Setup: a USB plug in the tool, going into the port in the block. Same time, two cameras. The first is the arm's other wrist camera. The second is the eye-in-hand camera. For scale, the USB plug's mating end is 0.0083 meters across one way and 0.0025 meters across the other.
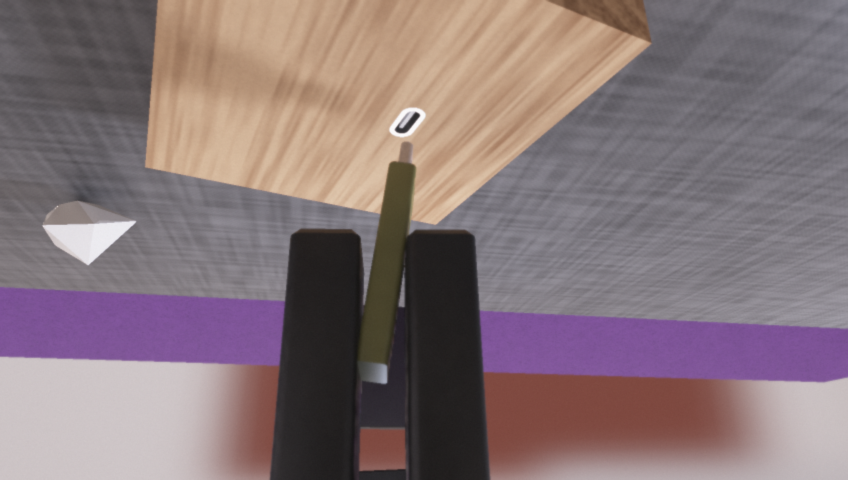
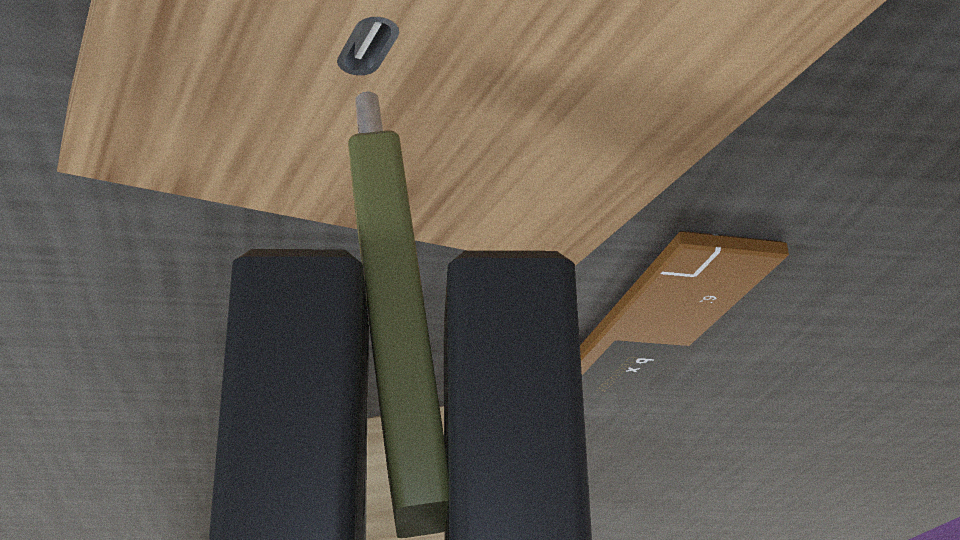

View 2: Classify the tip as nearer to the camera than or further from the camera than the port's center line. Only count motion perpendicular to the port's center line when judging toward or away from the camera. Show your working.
View 2: tip at (367, 111), port at (367, 46)
View 1: tip at (406, 152), port at (407, 122)
Let g be the gap along the axis, d the offset away from view 2's camera, and s the offset to the right in view 2
s ≈ 0.1 mm
In view 2 it looks 7.0 mm out along the axis: 0.78 g + 0.63 d = 7.0
In view 1 it looks 6.0 mm out along the axis: 0.82 g - 0.56 d - 0.04 s = 6.0
Solving: g = 8.1 mm, d = 1.1 mm
Answer: further
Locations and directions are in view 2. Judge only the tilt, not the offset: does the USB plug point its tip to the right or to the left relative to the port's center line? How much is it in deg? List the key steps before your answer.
Tip at (367, 111)
30 mm back along its center line: (402, 368)
If it were straight, that would be at (364, 365)
The difference has a component of 38.4 px to the right
At about 10.25 px/mm, that's 38.4 / 10.25 = 3.7 mm
Its rear end leans asin(3.7 / 30) = 7° that way, so its tip points to the left
Answer: 7° left
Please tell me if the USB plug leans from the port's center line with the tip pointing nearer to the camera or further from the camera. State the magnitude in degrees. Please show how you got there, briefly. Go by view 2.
If it were straight, the USB plug would be seen about 55° from end-on
It's seen about 57° from end-on
Its rear end leans 57 - 55 = 2° further from the camera, so its tip points nearer to the camera
Answer: 2° nearer
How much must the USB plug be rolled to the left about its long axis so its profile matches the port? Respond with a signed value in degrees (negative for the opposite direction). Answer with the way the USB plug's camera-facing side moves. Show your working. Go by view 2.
Across its tip, its midline runs from (356, 112) to (378, 110)
Matched to the port, that would run from (356, 110) to (378, 113)
So it's rolled about 22° to the left
Answer: -22
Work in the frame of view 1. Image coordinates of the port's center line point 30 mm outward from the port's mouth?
(405, 255)
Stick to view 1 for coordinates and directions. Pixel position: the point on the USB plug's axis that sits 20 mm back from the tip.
(392, 240)
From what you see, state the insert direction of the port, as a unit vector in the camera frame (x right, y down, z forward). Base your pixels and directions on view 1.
[0.00, -0.92, 0.39]
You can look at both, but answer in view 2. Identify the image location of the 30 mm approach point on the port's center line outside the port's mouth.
(364, 286)
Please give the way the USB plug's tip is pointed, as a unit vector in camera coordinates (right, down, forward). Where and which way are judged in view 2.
[-0.16, -0.90, 0.40]
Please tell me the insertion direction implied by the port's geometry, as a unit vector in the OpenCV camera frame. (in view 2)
[-0.04, -0.89, 0.45]
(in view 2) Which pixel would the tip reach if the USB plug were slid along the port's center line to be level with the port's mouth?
(368, 53)
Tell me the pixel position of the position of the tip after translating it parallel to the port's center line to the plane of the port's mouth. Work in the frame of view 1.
(407, 119)
